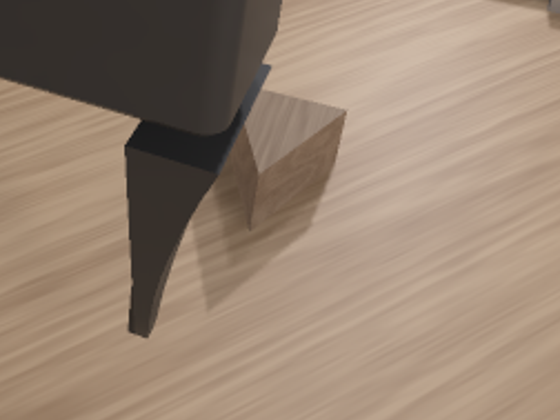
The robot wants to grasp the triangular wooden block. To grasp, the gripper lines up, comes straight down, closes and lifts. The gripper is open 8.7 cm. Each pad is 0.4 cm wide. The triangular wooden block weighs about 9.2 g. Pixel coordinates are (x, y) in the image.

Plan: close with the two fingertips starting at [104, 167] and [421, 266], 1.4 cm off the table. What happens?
The fingers miss it, and close on air.
